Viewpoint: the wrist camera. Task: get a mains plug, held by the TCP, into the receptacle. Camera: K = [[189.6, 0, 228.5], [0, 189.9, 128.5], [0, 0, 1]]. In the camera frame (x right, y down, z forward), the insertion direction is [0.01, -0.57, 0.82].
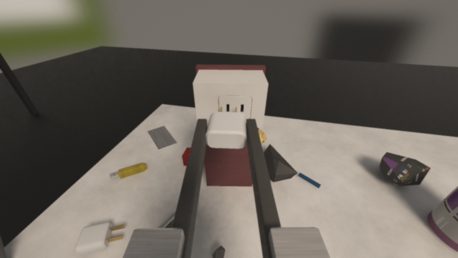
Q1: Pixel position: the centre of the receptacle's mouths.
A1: [235, 108]
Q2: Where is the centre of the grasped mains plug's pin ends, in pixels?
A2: [228, 110]
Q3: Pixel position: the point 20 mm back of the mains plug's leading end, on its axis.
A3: [227, 122]
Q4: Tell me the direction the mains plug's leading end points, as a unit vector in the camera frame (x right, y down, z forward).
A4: [0.05, -0.57, 0.82]
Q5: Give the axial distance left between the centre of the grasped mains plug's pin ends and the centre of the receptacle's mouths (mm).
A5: 4.1 mm
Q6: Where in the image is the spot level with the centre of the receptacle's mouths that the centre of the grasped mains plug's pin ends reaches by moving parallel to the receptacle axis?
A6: [228, 107]
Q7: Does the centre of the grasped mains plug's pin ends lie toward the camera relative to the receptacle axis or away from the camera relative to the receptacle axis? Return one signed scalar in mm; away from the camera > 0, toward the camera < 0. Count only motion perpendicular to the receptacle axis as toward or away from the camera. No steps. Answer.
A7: -0.3
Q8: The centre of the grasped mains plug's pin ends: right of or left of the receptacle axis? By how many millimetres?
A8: left, 5.5 mm
